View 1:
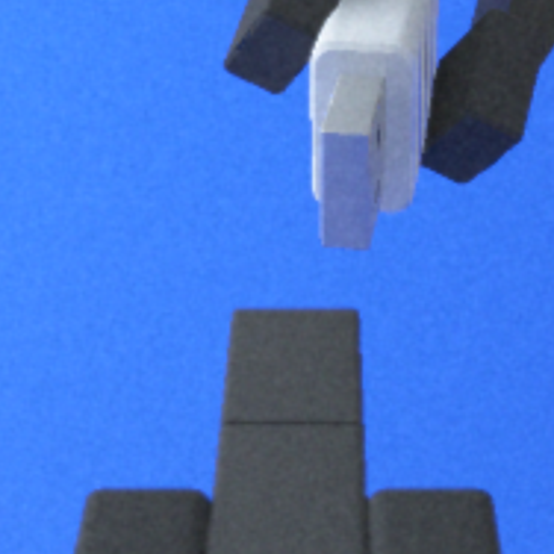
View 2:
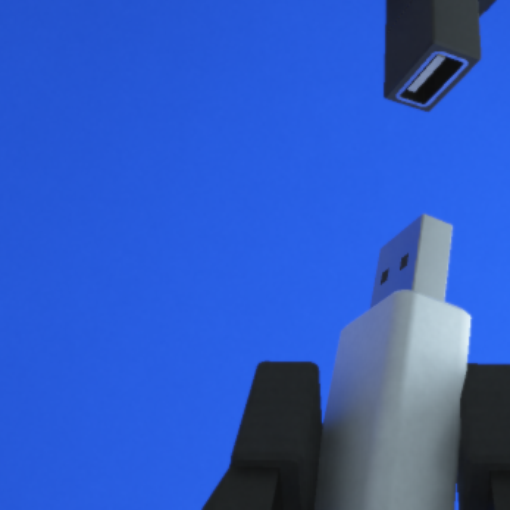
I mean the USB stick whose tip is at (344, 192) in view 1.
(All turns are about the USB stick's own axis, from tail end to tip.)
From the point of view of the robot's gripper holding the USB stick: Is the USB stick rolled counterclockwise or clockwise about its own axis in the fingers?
Clockwise
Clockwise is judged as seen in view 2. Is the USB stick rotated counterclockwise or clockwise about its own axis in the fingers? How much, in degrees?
29° clockwise
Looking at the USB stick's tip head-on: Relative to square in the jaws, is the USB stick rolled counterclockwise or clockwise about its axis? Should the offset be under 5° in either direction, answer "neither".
Counterclockwise
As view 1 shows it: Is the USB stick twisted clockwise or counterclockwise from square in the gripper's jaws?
Counterclockwise
